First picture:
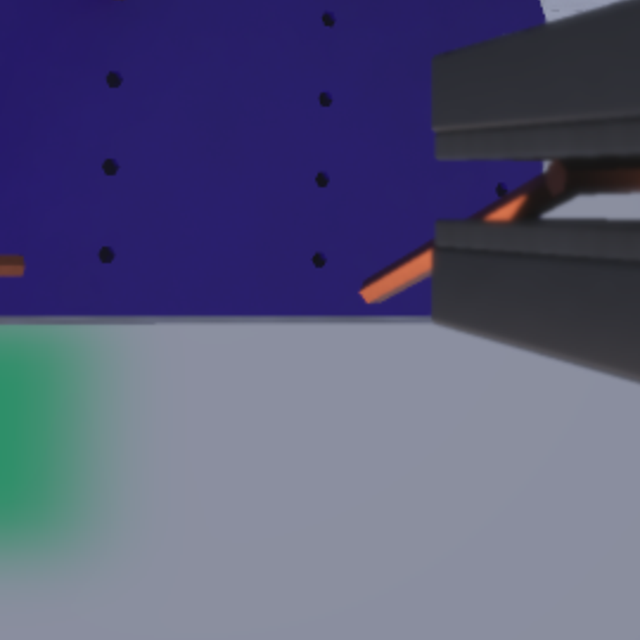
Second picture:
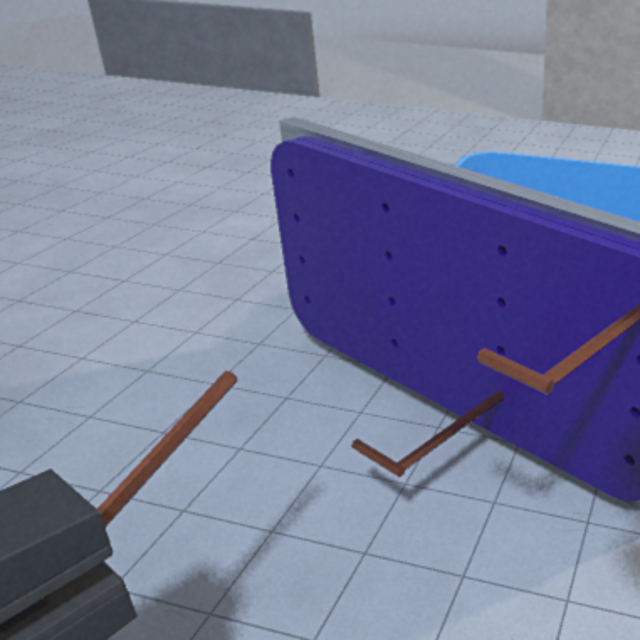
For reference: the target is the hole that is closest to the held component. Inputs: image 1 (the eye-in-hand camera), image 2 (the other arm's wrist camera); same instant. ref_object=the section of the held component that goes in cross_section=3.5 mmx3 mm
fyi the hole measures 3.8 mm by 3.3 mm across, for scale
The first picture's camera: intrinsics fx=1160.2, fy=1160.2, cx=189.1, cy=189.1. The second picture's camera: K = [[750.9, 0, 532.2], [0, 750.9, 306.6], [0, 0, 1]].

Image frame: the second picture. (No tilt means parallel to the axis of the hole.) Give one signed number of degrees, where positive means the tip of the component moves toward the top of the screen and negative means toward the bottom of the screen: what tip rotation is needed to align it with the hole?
-21
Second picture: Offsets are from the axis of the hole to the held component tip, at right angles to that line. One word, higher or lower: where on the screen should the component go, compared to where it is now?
lower
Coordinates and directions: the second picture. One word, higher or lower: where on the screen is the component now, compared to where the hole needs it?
higher
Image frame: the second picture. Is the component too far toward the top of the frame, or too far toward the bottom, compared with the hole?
Too far toward the top
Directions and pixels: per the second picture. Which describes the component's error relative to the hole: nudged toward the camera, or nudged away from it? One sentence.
It's nudged away from the camera.
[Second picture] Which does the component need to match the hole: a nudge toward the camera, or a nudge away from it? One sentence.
It needs a nudge toward the camera.
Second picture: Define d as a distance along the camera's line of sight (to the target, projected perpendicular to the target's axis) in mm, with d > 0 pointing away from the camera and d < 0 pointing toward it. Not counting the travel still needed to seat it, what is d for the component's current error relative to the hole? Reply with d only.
3
